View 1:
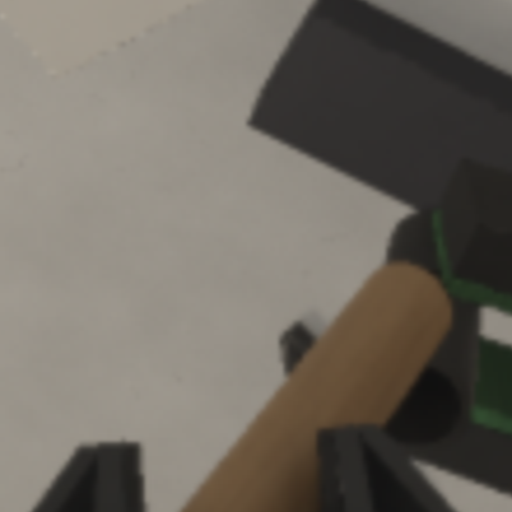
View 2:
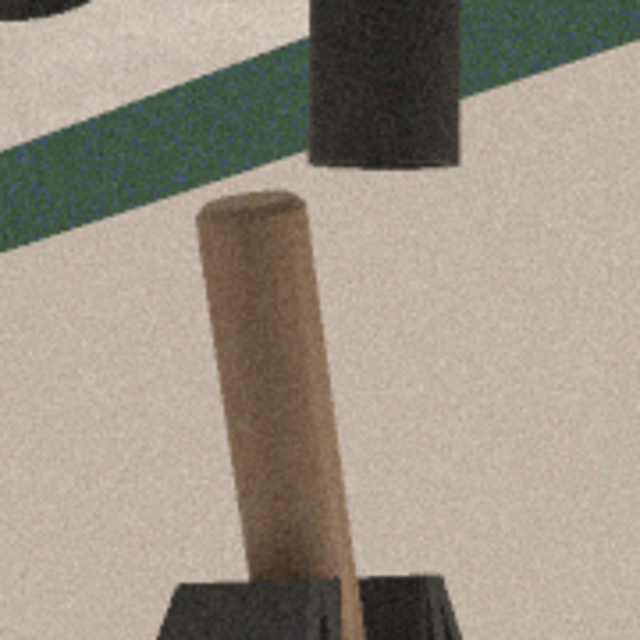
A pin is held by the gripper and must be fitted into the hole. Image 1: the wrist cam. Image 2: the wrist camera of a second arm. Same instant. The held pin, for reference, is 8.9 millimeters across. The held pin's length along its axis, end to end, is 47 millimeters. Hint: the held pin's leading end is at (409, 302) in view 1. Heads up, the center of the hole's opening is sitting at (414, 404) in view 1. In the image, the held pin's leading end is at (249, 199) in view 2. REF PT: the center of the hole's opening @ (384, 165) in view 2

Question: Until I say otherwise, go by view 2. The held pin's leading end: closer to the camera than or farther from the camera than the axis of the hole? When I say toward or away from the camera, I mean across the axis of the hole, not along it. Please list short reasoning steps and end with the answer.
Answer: View 2: tip at (249, 199), hole at (384, 165)
View 1: tip at (409, 302), hole at (414, 404)
Let g be the gap along the axis, d the offset away from view 2's camera, and s the offset to the right in view 2
s ≈ -10.5 mm
In view 2 it looks 2.9 mm out along the axis: 1.0 g + 0.07 d = 2.9
In view 1 it looks -1.9 mm across the axis (right is positive): -0.91 d - 0.42 s = -1.9
Solving: g = 2.4 mm, d = 6.9 mm
=> farther
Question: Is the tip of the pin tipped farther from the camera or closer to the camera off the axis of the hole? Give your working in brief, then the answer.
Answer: If it were straight, the pin would be seen about 88° from end-on
It's seen about 100° from end-on
Its tail end leans 100 - 88 = 12° farther from the camera, so its tip points closer to the camera
=> closer
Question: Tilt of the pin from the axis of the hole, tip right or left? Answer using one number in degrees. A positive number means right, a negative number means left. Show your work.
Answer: Tip at (249, 199)
30 mm back along its center line: (298, 545)
If it were straight, that would be at (244, 579)
The difference has a component of 51.0 px right
At about 12.42 px/mm, that's 51.0 / 12.42 = 4.1 mm
Its tail end leans asin(4.1 / 30) = 8° that way, so its tip points left
=> -8
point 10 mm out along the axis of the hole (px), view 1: (405, 463)
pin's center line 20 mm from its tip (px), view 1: (329, 410)
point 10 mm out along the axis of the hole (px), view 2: (384, 296)
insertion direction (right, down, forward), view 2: [0.00, -1.00, 0.06]
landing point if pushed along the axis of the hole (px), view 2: (249, 169)
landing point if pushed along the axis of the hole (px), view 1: (411, 289)
